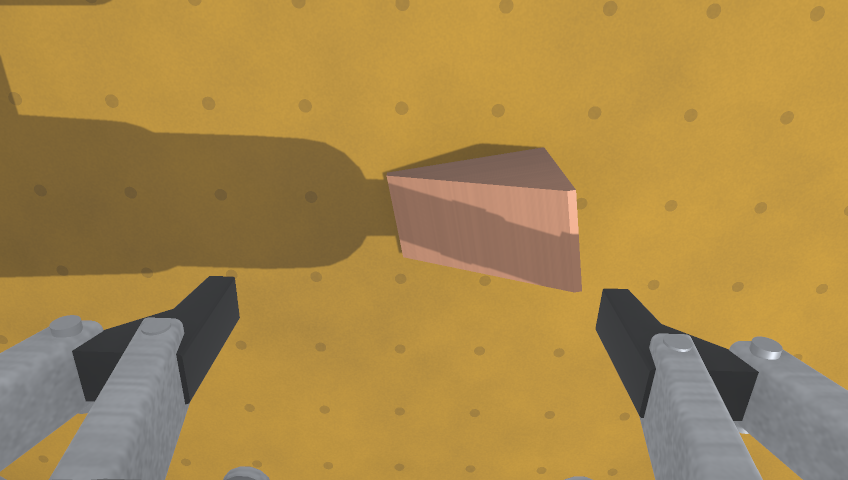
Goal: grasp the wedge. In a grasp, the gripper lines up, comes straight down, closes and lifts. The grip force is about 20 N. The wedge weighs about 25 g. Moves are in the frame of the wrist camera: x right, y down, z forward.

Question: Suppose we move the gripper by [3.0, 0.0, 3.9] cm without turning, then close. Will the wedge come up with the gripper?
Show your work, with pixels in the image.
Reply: Open fingertips: [389, 284] and [660, 293]
Their height above the table: 2.4 cm
Way in: clear.
The fingers overlap it by 0.4 cm from their tips.
They meet a corner or a slope.
That's too steep for friction to hold.
Answer: No
